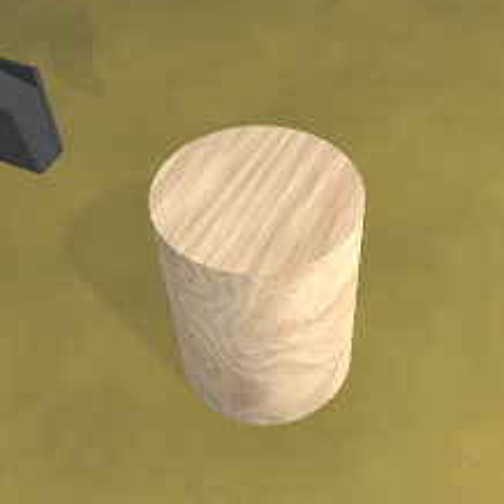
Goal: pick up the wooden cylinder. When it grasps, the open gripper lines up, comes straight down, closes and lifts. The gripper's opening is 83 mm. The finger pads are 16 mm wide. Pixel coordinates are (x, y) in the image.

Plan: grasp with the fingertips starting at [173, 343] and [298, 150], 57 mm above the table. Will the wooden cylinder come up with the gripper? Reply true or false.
true
